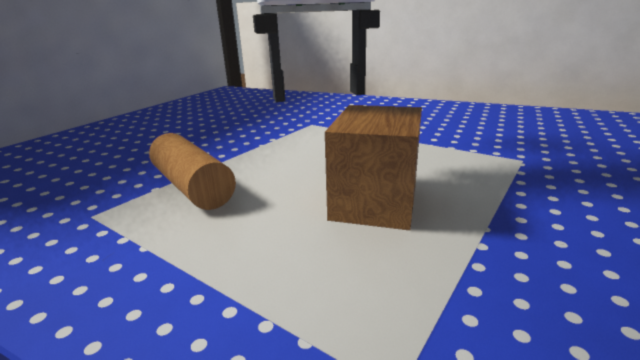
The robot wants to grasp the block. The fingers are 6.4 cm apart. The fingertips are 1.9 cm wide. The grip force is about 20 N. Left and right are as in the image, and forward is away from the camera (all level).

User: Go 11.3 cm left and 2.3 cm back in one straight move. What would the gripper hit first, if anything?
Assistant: Nothing
